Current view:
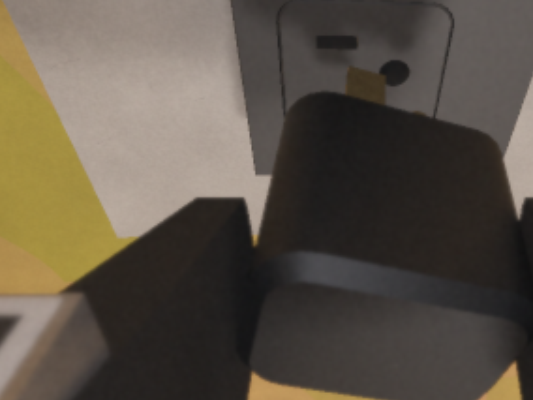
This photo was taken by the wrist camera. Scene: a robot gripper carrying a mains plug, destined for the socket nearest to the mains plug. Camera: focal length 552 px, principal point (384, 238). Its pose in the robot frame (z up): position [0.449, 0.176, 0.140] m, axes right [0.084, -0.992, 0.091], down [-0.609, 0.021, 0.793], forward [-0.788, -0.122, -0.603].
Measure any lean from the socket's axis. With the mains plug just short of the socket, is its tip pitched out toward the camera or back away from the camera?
Back away from the camera
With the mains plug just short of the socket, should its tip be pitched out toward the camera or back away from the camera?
Out toward the camera
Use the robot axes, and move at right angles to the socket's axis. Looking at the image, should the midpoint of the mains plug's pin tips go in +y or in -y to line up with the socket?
+y
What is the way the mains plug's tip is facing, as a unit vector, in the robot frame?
[-0.13, -0.10, -0.99]
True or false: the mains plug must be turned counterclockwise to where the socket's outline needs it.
True
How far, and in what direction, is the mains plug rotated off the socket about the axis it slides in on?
12.3 degrees clockwise
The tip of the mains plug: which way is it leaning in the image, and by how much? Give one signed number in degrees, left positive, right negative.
-4.5°
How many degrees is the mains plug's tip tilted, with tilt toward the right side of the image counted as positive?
4.5°
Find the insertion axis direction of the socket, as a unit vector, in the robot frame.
[0.00, 0.00, -1.00]
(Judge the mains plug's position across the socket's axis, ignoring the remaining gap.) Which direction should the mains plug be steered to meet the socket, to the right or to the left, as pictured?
It should be steered to the left.
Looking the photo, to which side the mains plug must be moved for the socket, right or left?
Left
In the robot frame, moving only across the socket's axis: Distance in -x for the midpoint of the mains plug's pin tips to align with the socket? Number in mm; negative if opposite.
0.5
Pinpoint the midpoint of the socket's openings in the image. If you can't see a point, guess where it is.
(363, 72)
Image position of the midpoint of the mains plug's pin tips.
(384, 112)
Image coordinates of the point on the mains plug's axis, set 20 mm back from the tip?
(384, 185)
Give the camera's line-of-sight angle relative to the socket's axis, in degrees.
36.1
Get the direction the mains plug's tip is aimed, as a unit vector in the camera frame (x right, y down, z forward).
[0.00, -0.71, 0.71]
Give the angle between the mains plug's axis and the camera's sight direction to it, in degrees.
32.2
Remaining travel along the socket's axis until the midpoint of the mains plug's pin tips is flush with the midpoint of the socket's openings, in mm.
12.1 mm
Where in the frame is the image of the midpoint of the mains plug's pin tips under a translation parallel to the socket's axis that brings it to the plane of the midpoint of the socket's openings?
(378, 70)
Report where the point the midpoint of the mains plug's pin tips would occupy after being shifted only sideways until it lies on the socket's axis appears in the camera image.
(368, 114)
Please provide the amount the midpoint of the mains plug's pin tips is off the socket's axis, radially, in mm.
2.9
